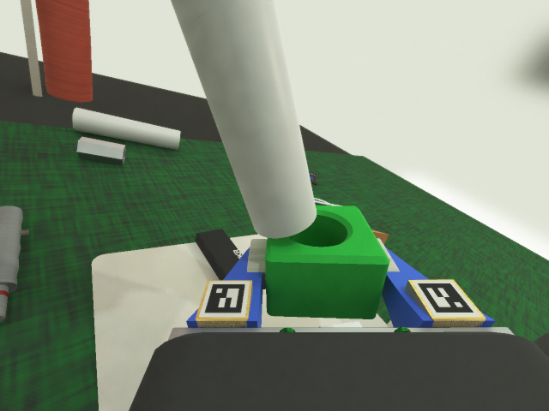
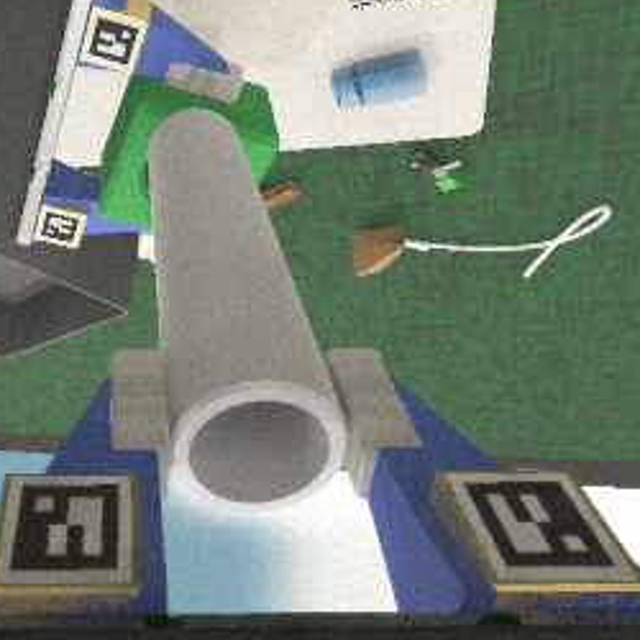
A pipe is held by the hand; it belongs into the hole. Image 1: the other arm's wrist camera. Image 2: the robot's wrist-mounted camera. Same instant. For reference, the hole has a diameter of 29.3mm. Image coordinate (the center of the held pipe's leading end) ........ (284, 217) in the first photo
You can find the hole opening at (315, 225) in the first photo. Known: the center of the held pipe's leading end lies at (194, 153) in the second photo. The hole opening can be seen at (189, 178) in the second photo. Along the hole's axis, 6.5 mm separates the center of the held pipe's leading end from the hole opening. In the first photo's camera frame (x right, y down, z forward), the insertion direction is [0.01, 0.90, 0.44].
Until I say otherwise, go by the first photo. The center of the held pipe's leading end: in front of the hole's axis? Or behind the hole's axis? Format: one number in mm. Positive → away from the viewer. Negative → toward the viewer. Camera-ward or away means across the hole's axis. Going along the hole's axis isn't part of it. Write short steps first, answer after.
The first photo: tip at (284, 217), hole at (315, 225)
The second photo: tip at (194, 153), hole at (189, 178)
Let g be the gap along the axis, d the offset away from the first photo's camera, and s the offset to the right in the first photo
s ≈ -14.1 mm
In the first photo it looks 2.3 mm out along the axis: 0.86 g + 0.51 d + 0.04 s = 2.3
In the second photo it looks 2.2 mm across the axis (right is positive): 0.87 d - 0.5 s = 2.2
Solving: g = 6.6 mm, d = -5.6 mm
Final answer: -5.6
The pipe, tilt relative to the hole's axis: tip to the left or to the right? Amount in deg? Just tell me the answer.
right, 13°
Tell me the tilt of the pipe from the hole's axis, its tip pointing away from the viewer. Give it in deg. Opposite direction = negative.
+5
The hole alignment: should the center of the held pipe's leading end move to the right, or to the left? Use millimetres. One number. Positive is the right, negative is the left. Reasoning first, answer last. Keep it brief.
Tip at (284, 217), hole at (315, 225)
Gap along the axis ≈ 6.5 mm
Pushed straight in, it lands at (284, 230)
Its miss has a component of 31.0 px to the left
Scale that way ≈ 2.19 px/mm
Offset = 31.0 / 2.19 = 14.2 mm
Final answer: +14.2
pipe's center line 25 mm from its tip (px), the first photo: (269, 165)
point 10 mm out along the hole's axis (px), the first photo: (317, 206)
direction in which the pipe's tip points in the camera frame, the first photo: [0.25, 0.84, 0.48]
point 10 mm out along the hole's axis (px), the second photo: (191, 198)
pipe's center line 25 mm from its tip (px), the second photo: (201, 187)
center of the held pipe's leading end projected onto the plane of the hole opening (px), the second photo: (192, 140)
